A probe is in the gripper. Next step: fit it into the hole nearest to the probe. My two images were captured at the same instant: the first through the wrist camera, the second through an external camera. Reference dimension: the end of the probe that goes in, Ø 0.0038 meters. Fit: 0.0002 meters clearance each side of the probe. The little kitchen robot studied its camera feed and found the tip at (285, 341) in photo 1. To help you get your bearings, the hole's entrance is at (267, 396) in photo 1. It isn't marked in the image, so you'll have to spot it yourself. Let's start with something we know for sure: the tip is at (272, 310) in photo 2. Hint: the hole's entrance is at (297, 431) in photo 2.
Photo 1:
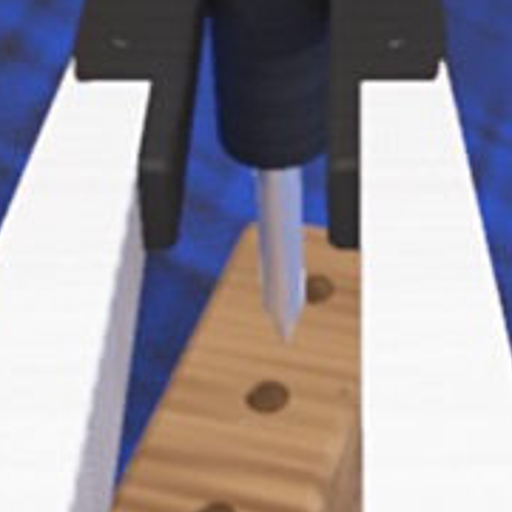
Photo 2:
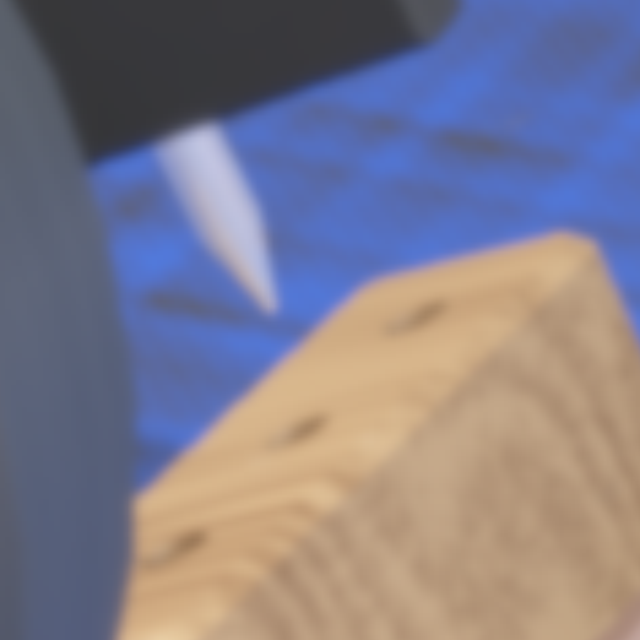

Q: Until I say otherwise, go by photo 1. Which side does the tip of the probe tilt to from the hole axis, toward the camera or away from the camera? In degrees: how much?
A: away, 3 degrees

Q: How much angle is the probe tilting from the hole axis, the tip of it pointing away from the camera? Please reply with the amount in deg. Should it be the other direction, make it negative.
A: +3

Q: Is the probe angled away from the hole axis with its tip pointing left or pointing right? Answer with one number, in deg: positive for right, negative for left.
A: 0
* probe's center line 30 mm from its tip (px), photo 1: (274, 89)
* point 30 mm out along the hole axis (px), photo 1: (256, 145)
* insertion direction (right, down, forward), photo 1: [0.00, 0.83, 0.55]
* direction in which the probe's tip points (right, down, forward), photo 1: [0.01, 0.80, 0.60]
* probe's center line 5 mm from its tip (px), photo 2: (234, 234)
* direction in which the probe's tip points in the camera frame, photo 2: [0.42, 0.84, 0.35]
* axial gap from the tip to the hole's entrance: 7 mm
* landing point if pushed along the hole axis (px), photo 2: (324, 423)
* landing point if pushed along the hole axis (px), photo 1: (287, 398)

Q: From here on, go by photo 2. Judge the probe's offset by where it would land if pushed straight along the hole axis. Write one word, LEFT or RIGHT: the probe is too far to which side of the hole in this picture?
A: RIGHT

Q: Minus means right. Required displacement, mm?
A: 2 mm
